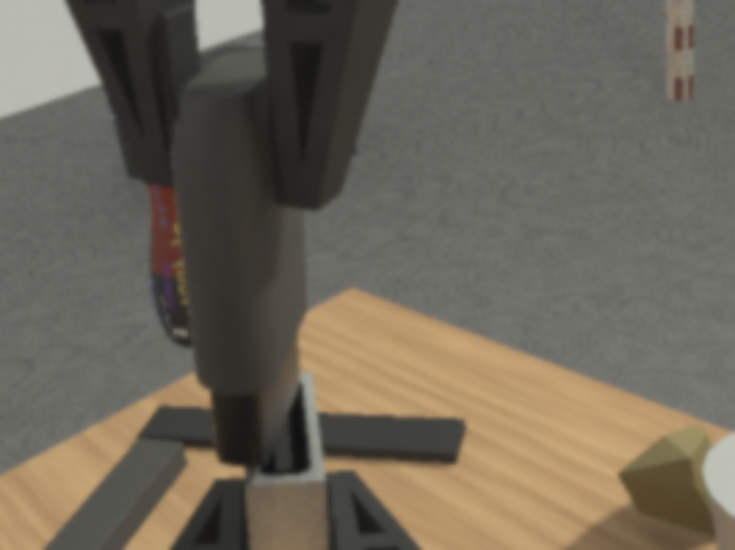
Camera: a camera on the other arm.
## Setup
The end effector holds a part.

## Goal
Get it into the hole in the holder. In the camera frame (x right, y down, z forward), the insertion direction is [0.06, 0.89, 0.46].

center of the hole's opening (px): [281, 424]
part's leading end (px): [261, 417]
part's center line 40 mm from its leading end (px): [237, 113]
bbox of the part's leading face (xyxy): [213, 371, 303, 471]
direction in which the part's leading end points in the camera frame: [0.06, 0.89, 0.46]
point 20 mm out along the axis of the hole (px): [272, 288]
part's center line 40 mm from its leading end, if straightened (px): [237, 113]
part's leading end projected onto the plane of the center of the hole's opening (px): [262, 433]
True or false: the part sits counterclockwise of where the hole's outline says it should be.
False.
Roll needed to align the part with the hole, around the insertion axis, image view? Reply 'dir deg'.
ccw 16
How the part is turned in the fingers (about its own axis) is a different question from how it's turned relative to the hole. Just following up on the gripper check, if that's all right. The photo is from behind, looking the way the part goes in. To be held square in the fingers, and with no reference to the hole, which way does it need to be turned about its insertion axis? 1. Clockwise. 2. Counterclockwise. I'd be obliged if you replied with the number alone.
1
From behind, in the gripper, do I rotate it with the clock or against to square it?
with
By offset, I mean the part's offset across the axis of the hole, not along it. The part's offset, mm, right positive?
-3 mm
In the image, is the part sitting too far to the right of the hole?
No
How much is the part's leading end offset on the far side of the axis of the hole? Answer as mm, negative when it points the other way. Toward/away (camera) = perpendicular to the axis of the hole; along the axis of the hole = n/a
-2
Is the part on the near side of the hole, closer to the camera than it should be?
Yes
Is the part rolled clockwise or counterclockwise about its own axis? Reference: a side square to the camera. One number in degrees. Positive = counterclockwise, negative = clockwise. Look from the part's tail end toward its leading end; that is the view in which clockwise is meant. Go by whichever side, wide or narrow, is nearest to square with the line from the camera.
-17
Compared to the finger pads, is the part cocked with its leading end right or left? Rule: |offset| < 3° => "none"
none
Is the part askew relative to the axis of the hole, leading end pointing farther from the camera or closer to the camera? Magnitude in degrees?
0°
